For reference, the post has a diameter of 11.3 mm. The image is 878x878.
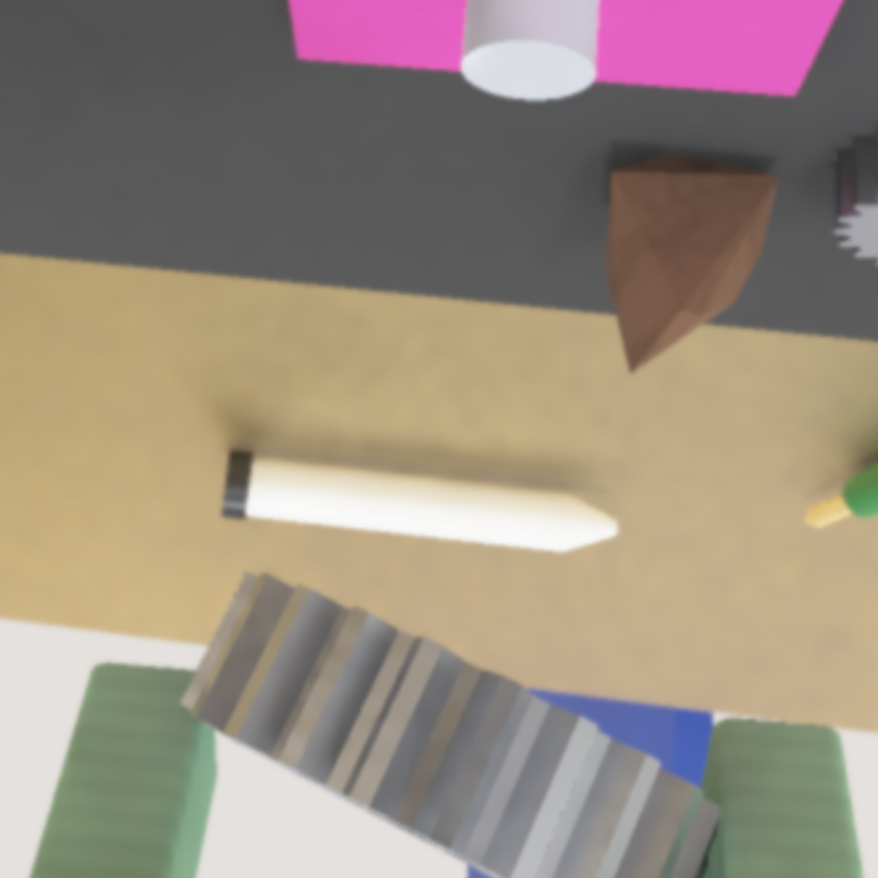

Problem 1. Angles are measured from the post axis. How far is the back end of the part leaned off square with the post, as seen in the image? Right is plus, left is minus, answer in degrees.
-21°
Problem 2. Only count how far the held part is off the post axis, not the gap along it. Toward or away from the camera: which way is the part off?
Away from the camera
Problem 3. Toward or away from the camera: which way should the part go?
Toward the camera
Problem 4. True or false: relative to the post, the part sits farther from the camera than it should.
True
